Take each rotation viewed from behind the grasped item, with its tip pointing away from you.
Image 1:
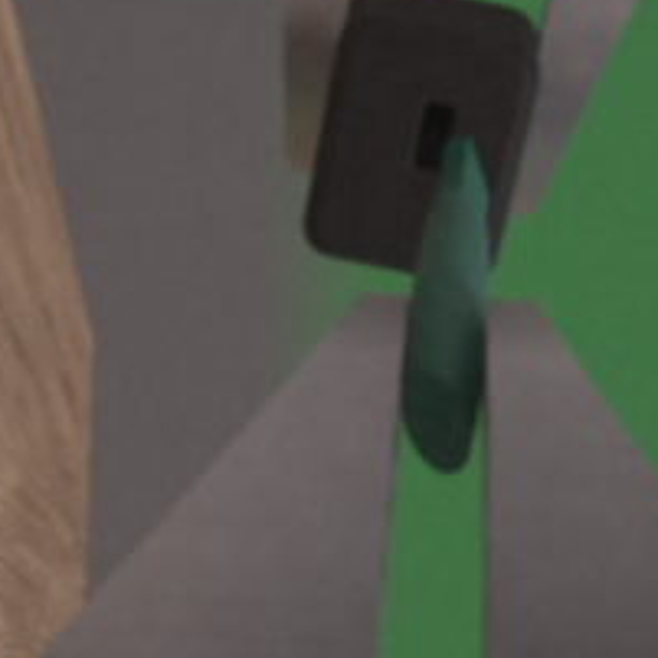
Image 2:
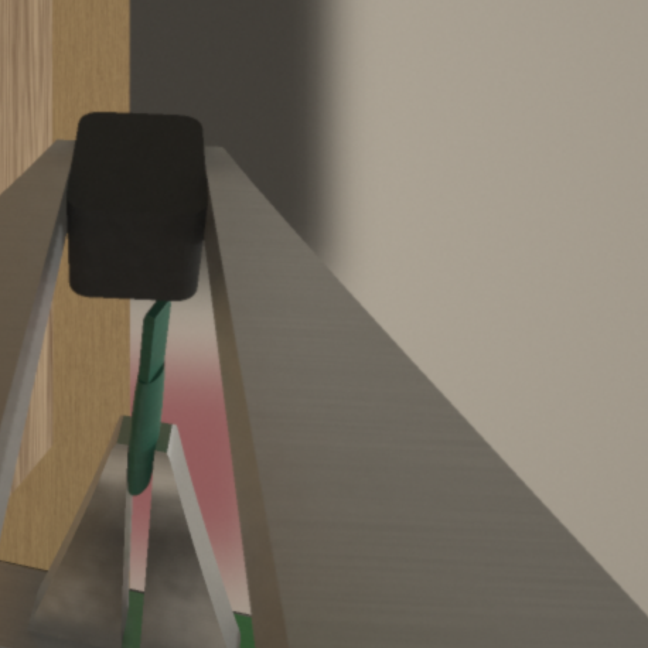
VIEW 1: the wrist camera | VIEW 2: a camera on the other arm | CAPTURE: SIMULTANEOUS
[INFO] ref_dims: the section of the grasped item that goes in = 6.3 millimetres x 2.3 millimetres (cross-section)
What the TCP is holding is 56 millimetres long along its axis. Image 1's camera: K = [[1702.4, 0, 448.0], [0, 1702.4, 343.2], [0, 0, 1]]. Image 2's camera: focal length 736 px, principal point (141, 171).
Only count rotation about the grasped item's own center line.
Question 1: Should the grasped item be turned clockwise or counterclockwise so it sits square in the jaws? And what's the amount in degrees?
20° clockwise
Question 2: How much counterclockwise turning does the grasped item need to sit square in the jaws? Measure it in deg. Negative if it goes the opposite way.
-20
